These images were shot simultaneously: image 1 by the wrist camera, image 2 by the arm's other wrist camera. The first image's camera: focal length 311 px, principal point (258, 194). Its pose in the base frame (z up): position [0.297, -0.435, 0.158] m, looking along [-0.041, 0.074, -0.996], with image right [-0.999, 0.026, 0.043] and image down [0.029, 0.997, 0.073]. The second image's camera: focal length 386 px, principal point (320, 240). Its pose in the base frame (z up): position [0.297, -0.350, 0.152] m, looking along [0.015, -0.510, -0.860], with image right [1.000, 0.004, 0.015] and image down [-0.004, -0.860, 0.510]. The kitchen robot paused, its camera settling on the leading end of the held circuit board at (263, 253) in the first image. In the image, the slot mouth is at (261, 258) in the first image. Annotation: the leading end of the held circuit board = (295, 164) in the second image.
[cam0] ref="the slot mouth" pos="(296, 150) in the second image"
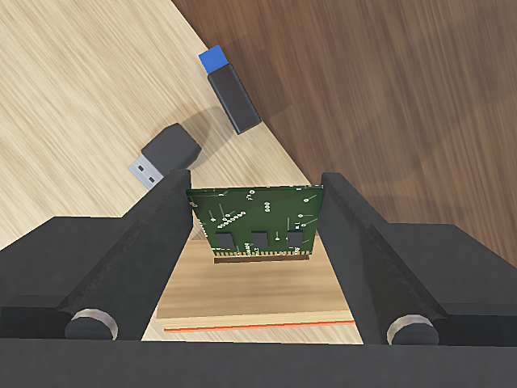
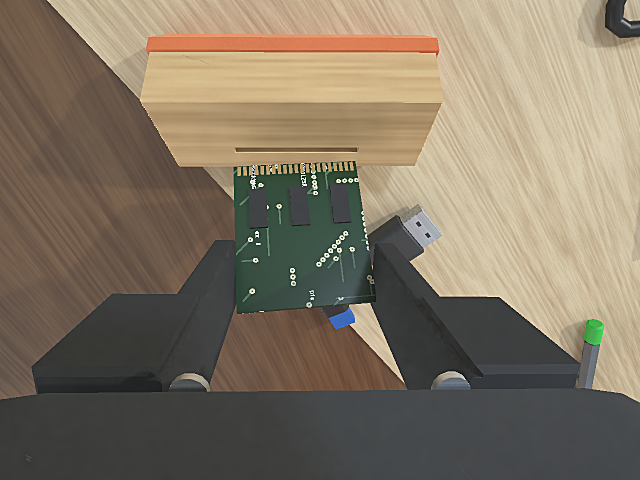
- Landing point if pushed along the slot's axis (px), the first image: (262, 258)
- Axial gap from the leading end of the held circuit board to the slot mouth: 6 mm
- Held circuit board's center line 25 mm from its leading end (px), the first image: (259, 228)
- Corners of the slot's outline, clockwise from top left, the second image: (234, 148), (358, 148), (357, 152), (235, 152)
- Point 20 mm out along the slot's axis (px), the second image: (295, 198)
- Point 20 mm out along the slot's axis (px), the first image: (263, 240)
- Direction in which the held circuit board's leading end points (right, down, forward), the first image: [0.07, 0.55, 0.83]
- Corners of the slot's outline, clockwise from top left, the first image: (214, 257), (308, 254), (309, 259), (213, 263)
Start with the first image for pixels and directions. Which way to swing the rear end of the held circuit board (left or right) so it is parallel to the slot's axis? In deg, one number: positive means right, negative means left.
5.2
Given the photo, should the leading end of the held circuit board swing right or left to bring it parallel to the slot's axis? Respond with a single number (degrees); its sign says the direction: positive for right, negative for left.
-5.2
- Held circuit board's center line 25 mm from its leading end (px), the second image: (301, 228)
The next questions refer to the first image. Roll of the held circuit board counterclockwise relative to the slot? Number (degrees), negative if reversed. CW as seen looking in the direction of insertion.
-3.4
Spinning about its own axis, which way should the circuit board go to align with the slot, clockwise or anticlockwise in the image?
It should go anticlockwise.
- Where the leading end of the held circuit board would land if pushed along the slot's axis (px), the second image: (295, 150)
